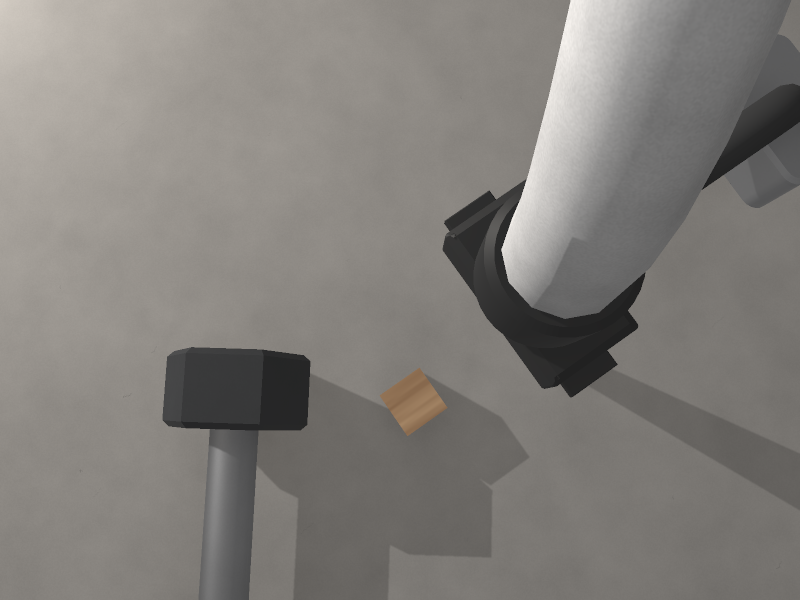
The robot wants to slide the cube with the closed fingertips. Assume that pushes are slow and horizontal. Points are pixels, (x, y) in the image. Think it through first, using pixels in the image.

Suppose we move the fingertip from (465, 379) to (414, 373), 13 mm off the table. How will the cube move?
Center of mass: (413, 402)
Looking along the push, its line passes 15 mm right of the center of mass.
Pushing on the right turns it counterclockwise.
Answer: It slides, and turns counterclockwise by about 20° (seen from above).
